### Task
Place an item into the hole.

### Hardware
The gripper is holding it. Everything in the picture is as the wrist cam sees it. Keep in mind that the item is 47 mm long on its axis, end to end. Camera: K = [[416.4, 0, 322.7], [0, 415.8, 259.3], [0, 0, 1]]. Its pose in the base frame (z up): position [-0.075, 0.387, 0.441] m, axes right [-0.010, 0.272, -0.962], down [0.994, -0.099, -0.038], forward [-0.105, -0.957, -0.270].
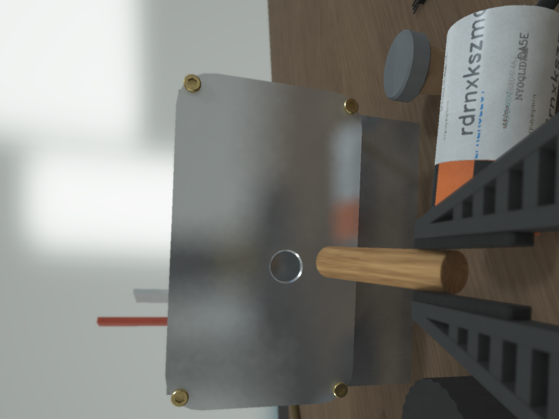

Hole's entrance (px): [286, 266]
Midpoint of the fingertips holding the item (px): [421, 270]
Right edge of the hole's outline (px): [301, 266]
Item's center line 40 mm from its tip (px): [430, 270]
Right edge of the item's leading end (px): [341, 261]
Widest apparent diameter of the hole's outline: 31 px
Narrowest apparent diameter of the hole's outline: 30 px
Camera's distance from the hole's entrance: 16.7 cm
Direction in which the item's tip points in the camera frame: [-0.57, -0.04, 0.82]
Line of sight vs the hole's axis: 11°
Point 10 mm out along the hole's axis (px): [291, 267]
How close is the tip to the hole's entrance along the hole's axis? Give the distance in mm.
Can't tell exactly when looking along the axis: roughly 35 to 53 mm. A side view would settle it.
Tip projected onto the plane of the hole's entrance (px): [300, 260]
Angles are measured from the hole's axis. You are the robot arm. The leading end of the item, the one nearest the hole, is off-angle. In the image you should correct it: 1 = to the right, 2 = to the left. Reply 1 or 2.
1
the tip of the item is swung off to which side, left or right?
left
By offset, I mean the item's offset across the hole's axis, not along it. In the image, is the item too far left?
No
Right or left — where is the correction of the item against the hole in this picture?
Left
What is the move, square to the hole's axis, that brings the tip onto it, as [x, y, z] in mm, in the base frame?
[2.5, -0.3, 5.7]
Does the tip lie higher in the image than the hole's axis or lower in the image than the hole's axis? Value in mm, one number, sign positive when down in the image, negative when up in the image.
-2.3
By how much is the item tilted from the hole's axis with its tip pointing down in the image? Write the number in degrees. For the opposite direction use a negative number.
-2
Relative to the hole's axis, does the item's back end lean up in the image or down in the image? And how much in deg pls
Down, 2°
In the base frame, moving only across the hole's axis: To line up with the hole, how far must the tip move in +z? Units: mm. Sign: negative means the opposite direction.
5.7
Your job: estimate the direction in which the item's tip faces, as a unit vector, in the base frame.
[-0.13, -0.94, 0.33]
